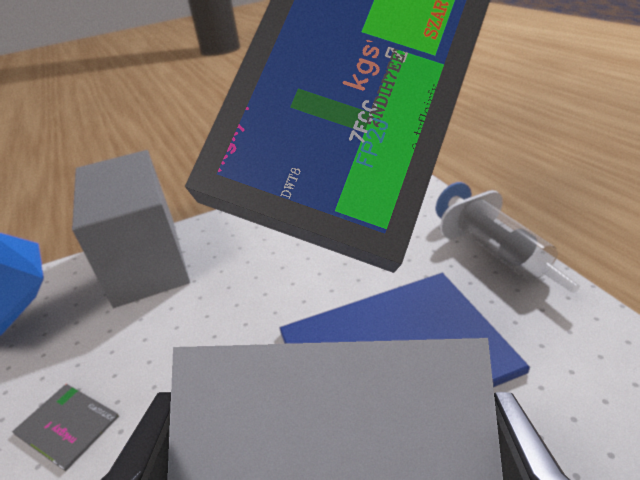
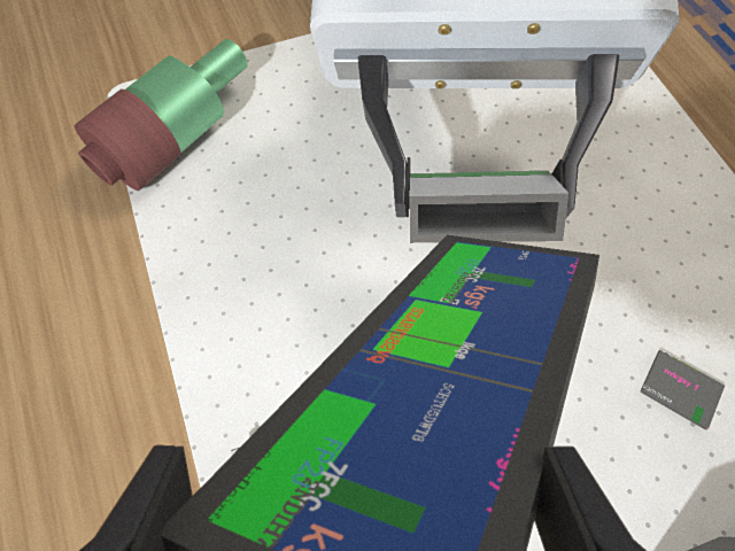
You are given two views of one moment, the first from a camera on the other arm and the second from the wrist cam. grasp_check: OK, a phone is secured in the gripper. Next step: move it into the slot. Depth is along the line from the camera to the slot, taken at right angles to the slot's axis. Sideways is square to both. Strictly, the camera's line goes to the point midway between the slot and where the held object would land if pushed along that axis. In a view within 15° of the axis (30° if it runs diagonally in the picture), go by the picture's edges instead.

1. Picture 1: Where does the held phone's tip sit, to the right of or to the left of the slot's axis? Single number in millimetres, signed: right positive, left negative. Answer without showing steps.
-7.3
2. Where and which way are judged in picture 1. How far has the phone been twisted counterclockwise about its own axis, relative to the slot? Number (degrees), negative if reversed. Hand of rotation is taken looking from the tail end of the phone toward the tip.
0
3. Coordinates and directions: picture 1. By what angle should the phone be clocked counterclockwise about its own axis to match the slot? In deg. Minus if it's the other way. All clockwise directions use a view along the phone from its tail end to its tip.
0
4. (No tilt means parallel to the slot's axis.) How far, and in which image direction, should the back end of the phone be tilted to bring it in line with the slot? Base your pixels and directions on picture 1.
22° to the left
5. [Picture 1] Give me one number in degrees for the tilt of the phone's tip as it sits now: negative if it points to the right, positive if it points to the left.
+22°
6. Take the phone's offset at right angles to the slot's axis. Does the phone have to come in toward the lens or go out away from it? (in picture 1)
in
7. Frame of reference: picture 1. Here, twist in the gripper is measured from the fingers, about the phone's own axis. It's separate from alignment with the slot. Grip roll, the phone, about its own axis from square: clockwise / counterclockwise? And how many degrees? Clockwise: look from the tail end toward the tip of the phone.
Counterclockwise, 3°
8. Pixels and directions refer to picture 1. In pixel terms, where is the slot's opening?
(329, 343)
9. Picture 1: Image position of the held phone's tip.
(292, 231)
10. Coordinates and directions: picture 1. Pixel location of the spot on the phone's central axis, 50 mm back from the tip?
(365, 45)
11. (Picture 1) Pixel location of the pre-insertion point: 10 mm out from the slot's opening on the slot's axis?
(328, 293)
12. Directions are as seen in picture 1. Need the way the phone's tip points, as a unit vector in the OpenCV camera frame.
[-0.35, 0.91, -0.21]
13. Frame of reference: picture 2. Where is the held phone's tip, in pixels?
(517, 259)
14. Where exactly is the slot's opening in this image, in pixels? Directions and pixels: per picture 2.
(486, 218)
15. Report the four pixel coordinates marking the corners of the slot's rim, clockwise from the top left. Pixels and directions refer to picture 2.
(418, 204), (558, 201), (555, 233), (418, 235)
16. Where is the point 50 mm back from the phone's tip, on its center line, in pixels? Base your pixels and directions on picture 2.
(474, 331)
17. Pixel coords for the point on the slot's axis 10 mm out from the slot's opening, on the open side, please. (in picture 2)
(490, 228)
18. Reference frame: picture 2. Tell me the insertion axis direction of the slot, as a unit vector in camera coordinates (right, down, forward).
[0.08, -0.43, 0.90]
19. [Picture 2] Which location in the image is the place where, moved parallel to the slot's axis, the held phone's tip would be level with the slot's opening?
(506, 233)
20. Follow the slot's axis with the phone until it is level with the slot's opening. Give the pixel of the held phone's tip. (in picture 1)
(294, 345)
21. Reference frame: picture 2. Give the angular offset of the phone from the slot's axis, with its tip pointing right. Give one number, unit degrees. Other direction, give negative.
20
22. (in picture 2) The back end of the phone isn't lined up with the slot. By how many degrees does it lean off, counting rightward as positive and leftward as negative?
-20°
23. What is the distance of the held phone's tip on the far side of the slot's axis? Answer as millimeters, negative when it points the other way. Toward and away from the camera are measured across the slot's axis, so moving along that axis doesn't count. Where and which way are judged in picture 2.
8.1
